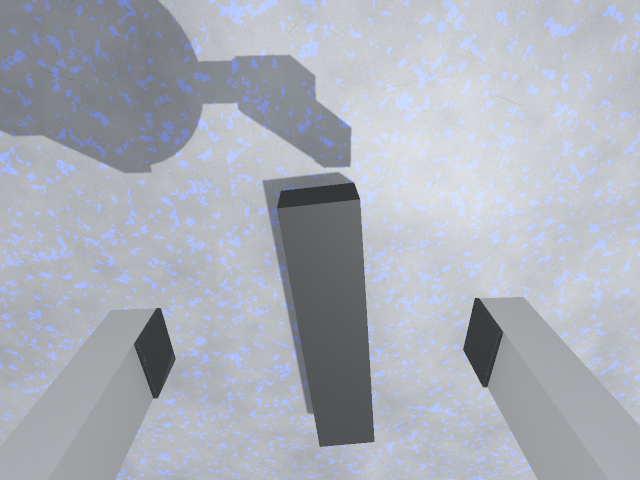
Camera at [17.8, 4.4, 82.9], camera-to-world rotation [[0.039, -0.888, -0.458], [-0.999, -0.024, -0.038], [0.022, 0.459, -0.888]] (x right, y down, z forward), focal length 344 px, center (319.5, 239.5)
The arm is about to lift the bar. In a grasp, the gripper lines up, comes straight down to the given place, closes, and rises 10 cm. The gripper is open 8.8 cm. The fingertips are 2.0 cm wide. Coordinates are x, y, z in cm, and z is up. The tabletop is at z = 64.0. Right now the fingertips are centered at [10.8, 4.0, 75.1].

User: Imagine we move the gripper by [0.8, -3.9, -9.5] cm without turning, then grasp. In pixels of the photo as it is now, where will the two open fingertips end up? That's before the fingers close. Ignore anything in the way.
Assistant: [306, 198] and [470, 193]

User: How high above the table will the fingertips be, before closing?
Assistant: 1.6 cm

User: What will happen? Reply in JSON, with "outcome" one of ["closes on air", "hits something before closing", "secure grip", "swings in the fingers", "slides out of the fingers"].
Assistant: {"outcome": "hits something before closing"}
